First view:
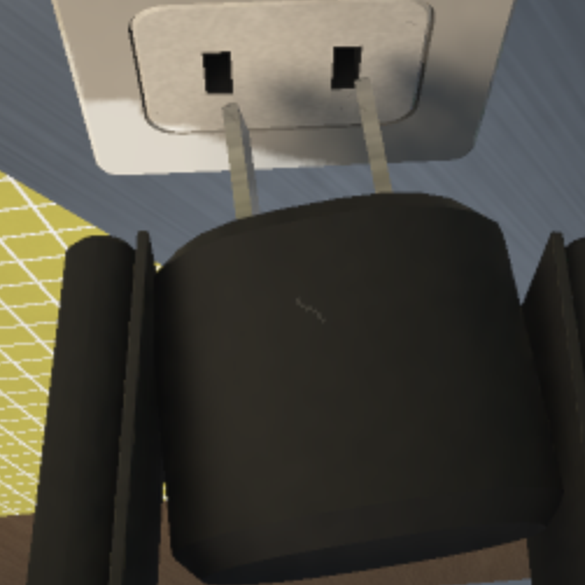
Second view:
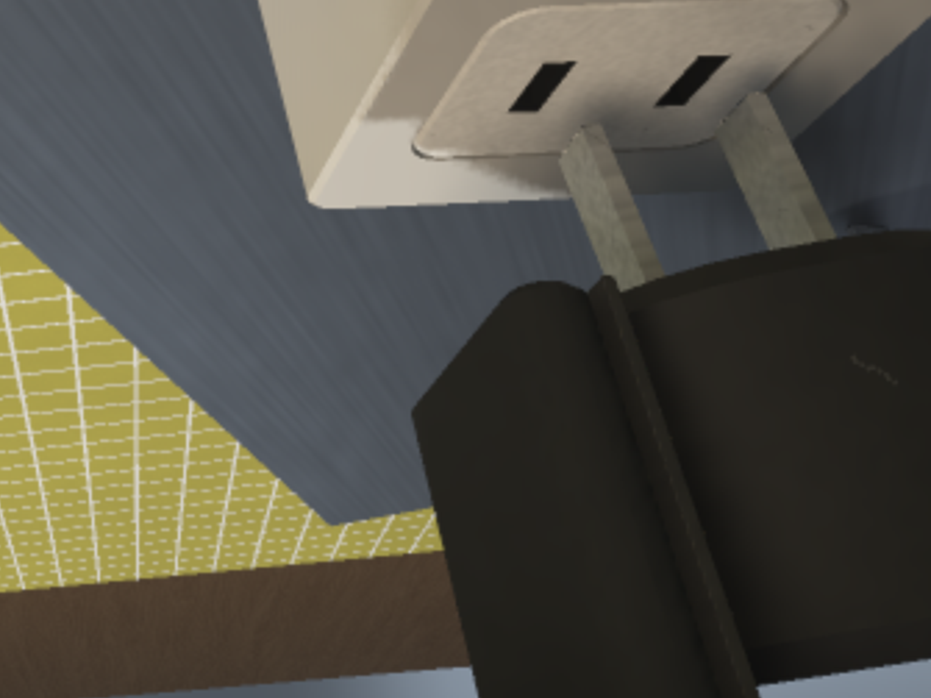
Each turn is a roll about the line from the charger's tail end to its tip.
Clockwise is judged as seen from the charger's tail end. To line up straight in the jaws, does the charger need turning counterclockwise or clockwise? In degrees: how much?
9 deg clockwise
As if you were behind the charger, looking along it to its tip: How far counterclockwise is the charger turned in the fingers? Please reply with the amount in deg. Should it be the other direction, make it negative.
9
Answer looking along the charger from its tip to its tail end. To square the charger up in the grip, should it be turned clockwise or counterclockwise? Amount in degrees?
9 deg counterclockwise
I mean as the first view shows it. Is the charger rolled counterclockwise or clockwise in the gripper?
counterclockwise
